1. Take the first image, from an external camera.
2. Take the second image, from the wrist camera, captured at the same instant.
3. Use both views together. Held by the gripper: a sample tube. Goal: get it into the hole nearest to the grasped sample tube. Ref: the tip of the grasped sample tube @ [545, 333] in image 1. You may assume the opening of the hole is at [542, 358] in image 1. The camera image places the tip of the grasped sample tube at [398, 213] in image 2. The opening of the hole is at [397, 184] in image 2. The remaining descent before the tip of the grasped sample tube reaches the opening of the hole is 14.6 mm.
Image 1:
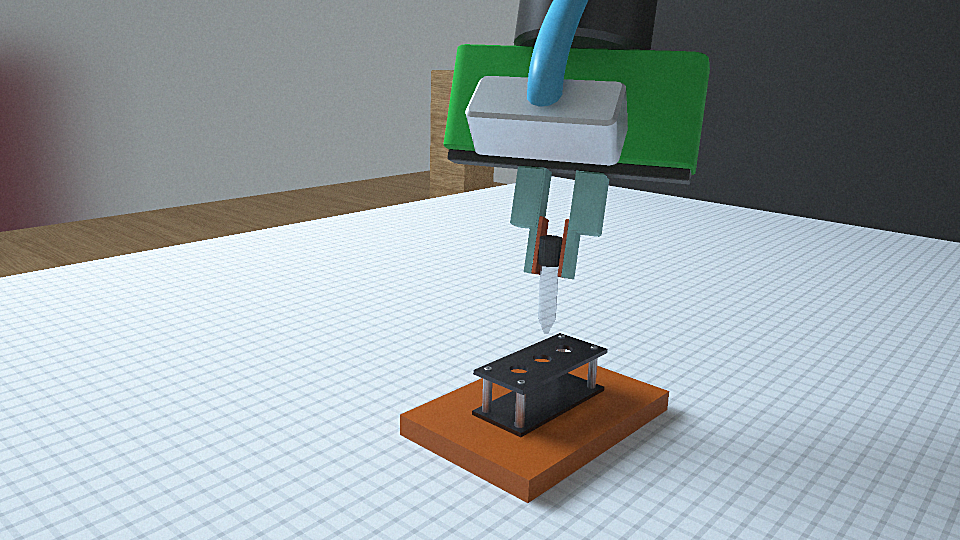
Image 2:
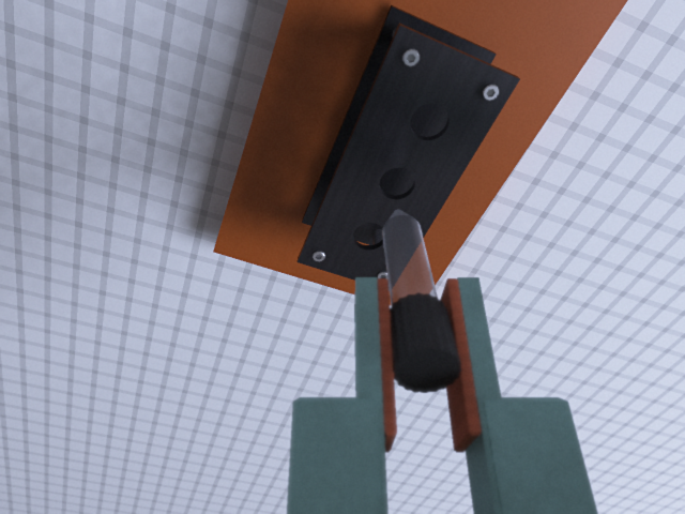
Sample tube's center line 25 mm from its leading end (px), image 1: [548, 289]
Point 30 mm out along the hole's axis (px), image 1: [545, 306]

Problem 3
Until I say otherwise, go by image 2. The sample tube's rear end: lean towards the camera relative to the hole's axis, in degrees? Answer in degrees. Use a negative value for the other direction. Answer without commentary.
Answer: 0
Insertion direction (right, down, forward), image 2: [0.00, -0.60, 0.80]
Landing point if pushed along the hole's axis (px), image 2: [393, 186]

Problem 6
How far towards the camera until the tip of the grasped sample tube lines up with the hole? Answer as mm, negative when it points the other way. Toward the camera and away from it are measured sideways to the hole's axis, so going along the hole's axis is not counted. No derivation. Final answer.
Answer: 0.6
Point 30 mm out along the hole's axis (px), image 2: [408, 244]
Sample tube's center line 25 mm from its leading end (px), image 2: [408, 271]
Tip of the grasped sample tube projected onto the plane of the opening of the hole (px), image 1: [544, 358]
